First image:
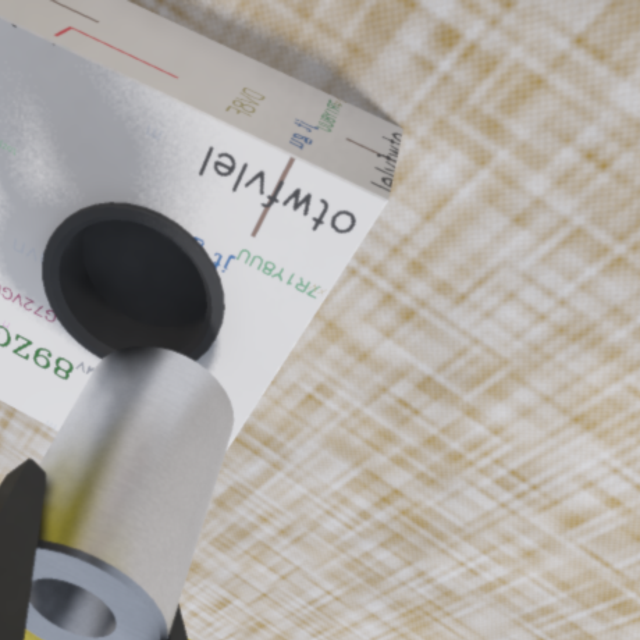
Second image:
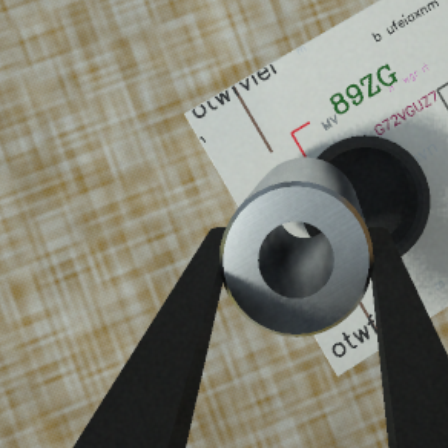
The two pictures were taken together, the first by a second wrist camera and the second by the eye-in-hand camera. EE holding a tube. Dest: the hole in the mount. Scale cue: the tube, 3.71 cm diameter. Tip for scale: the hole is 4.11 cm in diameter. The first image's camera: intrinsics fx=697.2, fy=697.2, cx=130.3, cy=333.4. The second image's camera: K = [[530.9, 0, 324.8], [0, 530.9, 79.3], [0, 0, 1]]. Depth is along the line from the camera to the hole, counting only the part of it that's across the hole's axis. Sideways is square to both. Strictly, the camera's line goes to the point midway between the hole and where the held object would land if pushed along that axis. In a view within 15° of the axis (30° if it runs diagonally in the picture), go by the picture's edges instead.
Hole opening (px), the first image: (128, 296)
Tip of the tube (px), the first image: (159, 406)
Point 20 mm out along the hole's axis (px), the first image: (96, 339)
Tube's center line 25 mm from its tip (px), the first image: (126, 482)
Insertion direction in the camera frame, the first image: [0.36, -0.55, 0.75]
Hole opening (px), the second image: (365, 201)
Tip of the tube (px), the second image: (305, 211)
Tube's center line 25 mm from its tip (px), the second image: (301, 228)
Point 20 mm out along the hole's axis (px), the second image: (373, 212)
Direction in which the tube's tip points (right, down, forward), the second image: [0.00, 0.04, 1.00]
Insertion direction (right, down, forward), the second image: [-0.06, 0.05, 1.00]
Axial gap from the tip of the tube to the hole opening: 18 mm
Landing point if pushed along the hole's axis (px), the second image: (304, 201)
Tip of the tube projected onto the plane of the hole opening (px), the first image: (182, 363)
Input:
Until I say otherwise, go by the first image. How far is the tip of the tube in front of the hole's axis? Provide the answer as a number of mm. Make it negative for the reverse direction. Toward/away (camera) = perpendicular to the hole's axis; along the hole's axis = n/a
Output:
-10
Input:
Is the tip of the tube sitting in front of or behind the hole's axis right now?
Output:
Behind
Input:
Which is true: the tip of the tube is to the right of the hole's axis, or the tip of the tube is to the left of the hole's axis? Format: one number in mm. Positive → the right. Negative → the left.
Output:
21
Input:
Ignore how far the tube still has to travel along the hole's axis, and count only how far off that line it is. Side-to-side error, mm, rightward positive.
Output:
21 mm
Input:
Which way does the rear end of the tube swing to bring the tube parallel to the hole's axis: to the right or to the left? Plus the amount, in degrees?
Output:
3° left
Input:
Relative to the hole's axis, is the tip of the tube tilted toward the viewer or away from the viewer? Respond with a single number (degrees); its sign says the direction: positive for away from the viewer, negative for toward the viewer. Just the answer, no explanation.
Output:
-1
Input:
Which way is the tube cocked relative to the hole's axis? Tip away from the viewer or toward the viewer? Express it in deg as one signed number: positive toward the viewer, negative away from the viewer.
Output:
1
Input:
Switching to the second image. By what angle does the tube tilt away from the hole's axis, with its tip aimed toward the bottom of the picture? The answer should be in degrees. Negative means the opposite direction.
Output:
0
